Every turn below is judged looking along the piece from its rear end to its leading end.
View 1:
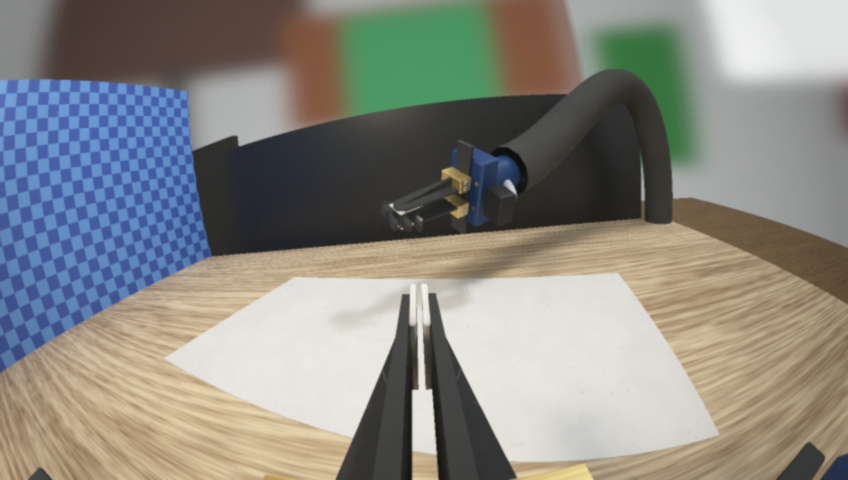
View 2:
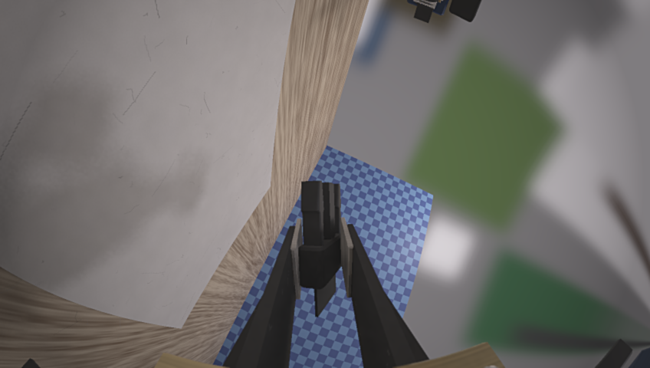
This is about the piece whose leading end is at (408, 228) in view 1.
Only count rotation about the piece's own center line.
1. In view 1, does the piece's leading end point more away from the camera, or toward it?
toward

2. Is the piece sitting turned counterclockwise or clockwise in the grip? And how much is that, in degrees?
counterclockwise, 19°

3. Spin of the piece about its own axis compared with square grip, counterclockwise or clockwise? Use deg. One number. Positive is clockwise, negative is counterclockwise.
-19
